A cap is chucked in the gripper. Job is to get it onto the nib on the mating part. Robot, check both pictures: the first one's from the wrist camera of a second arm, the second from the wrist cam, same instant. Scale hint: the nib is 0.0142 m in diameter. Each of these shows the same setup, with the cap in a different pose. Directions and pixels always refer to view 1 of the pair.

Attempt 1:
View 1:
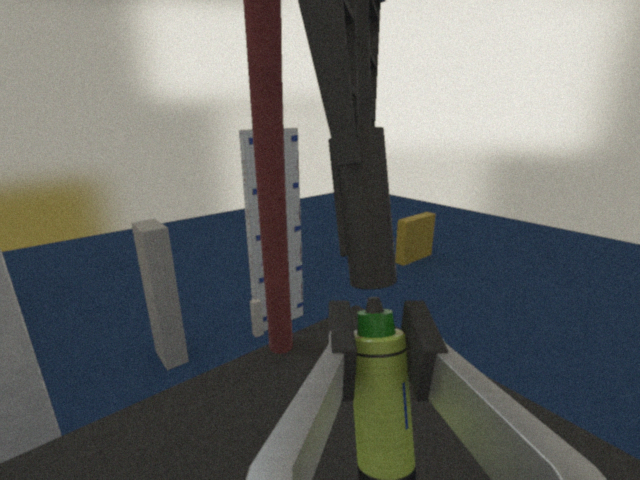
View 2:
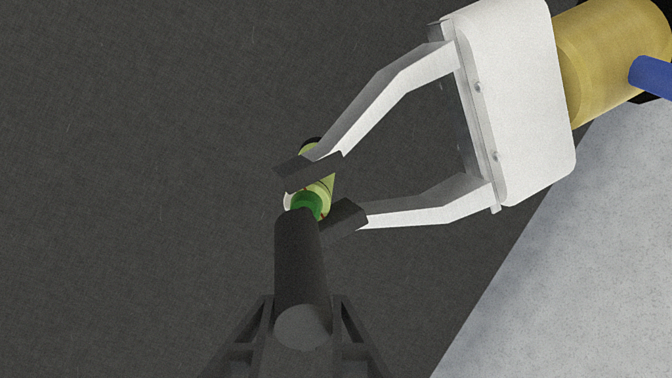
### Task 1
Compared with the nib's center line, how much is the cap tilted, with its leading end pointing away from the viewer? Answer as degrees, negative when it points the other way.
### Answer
10.3

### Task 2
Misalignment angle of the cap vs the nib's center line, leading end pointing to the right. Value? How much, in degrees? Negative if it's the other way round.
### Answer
1.1

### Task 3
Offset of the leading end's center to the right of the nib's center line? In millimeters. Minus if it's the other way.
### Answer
0.3

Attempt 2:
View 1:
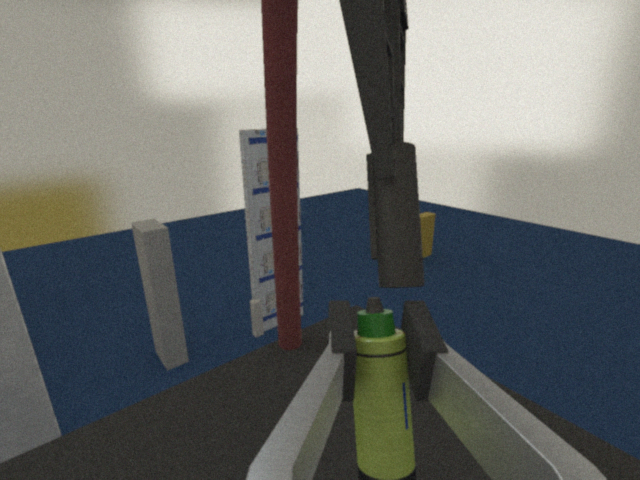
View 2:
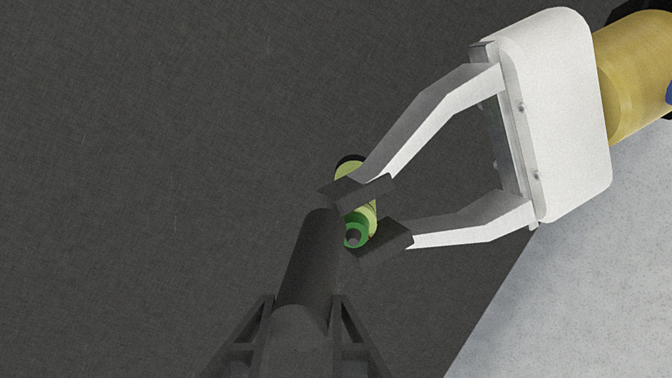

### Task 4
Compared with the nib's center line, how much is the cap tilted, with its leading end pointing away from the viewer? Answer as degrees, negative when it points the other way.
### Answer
-4.1

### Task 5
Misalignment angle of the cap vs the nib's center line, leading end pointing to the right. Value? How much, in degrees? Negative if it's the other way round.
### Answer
-1.2

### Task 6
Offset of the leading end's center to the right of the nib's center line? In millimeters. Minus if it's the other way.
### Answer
10.7

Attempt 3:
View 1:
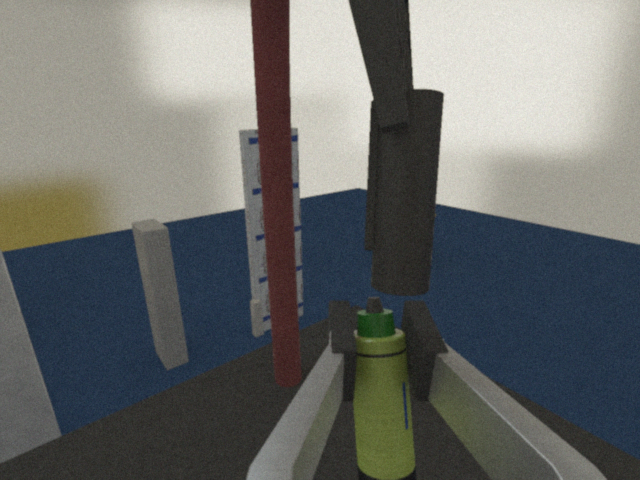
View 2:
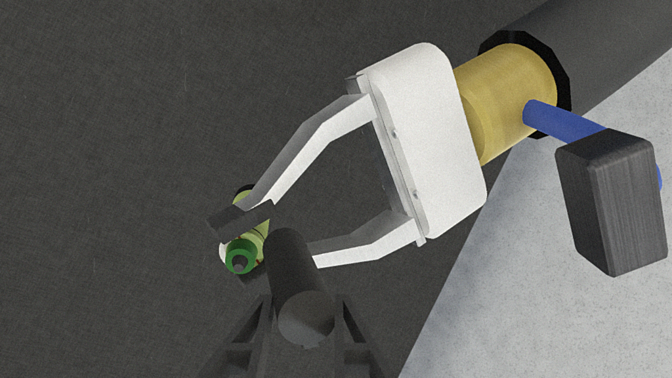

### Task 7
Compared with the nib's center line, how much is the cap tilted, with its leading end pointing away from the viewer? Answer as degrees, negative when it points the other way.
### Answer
10.7

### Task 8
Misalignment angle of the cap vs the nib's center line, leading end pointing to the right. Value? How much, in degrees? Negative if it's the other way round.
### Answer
-7.0

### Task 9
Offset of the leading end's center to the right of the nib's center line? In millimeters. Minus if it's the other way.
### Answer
8.8

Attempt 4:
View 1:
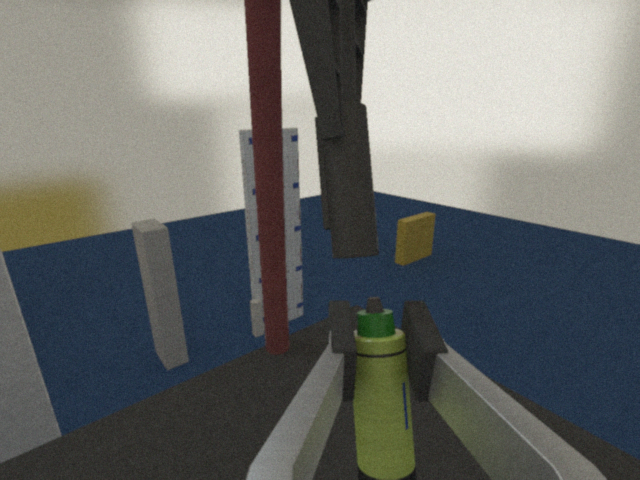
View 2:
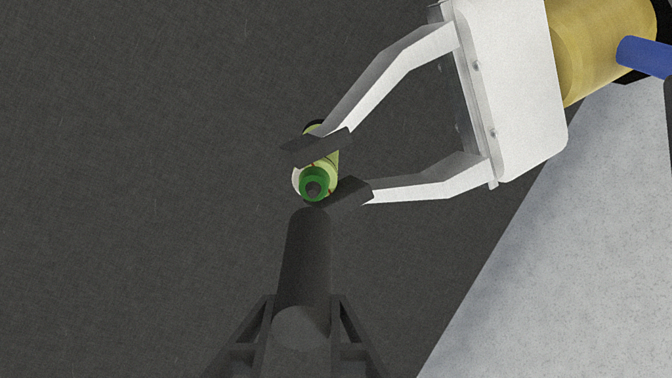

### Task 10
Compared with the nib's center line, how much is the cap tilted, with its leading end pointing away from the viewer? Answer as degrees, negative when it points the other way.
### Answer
1.2

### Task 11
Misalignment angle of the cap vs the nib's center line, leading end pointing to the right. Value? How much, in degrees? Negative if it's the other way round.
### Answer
0.6

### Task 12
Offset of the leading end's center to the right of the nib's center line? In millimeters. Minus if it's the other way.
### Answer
-5.5
